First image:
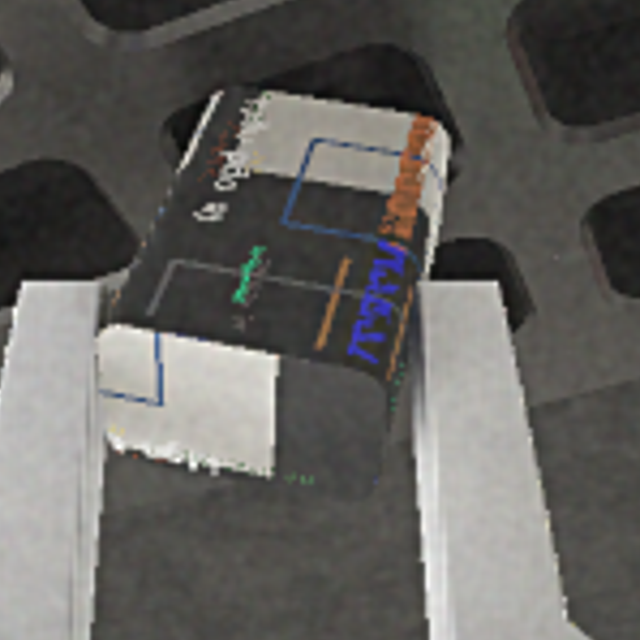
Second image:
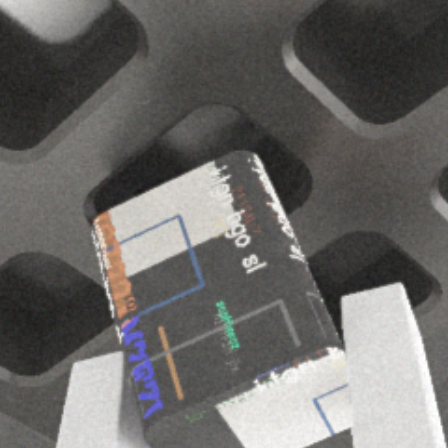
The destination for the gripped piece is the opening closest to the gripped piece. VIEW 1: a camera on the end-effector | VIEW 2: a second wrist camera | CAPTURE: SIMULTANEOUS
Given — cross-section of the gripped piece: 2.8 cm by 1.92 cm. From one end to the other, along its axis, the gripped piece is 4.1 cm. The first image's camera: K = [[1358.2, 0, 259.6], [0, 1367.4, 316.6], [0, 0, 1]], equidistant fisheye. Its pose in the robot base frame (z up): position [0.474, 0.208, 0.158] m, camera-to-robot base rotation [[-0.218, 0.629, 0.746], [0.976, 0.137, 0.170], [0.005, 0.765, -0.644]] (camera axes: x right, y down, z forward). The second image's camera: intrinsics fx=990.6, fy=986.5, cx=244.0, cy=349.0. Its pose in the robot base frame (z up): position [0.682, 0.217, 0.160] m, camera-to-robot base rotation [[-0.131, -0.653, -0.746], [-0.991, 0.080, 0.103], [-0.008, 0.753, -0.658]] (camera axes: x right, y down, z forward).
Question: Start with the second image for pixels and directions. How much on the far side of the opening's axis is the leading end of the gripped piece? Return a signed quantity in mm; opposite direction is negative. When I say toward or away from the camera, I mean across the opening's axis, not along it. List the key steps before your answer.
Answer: The second image: leading end at (190, 223), opening at (196, 198)
The first image: leading end at (326, 168), opening at (314, 149)
Let g be the gap along the axis, d the offset away from the second image's camera, and s the offset to the right in the second image
s ≈ -0.7 mm
In the second image it looks 4.0 mm out along the axis: 0.65 g + 0.76 d = 4.0
In the first image it looks 2.2 mm out along the axis: 0.68 g - 0.64 d - 0.35 s = 2.2
Solving: g = 4.3 mm, d = 1.6 mm
=> 1.6
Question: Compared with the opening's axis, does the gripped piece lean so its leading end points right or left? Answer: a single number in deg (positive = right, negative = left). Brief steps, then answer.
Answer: Leading end at (190, 223)
30 mm back along its center line: (239, 364)
If it were straight, that would be at (180, 368)
The difference has a component of 58.8 px right
At about 7.24 px/mm, that's 58.8 / 7.24 = 8.1 mm
Its rear end leans asin(8.1 / 30) = 16° that way, so its leading end points left
=> -16
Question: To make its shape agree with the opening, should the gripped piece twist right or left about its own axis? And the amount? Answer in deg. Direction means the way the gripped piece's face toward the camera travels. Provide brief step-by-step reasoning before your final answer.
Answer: Across its leading end, its midline runs from (110, 260) to (271, 185)
Matched to the opening, that would run from (132, 278) to (252, 163)
So it's rolled about 24° right
=> Left, 24°
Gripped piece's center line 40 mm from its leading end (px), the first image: (239, 414)
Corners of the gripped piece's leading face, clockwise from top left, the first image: (211, 82), (452, 120), (436, 250), (212, 211)
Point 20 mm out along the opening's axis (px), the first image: (319, 273)
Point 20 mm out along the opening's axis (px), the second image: (191, 287)
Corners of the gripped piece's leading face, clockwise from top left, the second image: (83, 221), (251, 142), (289, 224), (136, 295)
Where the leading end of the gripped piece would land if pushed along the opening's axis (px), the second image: (191, 205)
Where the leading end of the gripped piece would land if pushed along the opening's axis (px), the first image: (325, 142)
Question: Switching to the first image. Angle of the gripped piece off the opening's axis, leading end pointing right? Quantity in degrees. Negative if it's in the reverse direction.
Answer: 14
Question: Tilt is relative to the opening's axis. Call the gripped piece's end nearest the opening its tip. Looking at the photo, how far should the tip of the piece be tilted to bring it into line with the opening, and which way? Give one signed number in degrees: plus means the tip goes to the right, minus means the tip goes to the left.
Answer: -14°
